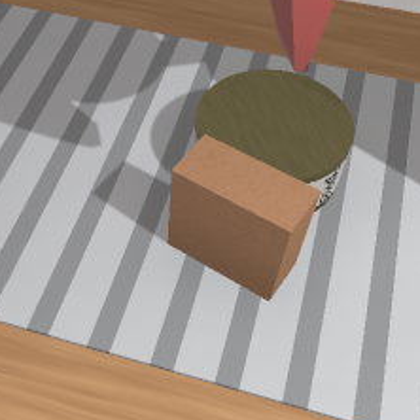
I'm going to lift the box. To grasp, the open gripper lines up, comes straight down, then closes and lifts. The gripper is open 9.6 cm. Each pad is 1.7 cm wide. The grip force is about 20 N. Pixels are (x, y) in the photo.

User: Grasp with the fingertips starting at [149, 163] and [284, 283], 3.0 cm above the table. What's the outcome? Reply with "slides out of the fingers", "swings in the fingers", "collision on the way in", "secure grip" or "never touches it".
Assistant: secure grip
